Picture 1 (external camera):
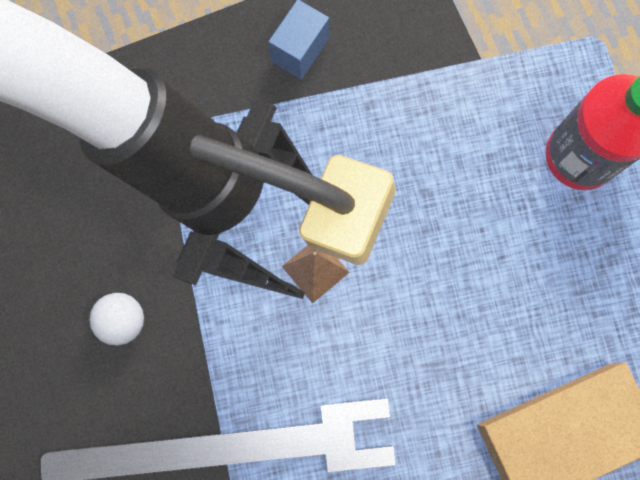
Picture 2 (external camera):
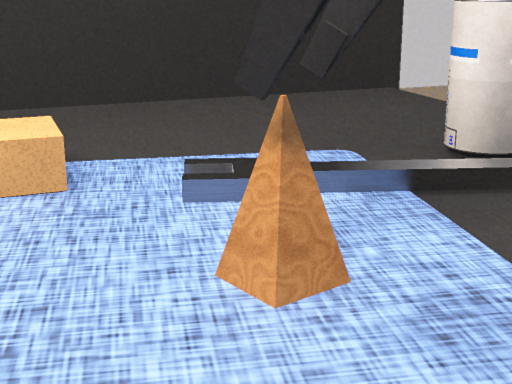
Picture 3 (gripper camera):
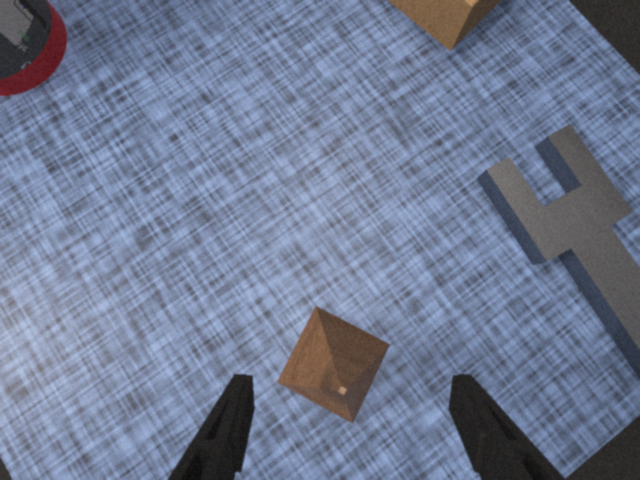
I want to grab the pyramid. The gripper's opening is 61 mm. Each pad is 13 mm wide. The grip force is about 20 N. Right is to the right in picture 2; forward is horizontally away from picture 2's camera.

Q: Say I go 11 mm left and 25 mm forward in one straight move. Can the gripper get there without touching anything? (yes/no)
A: yes
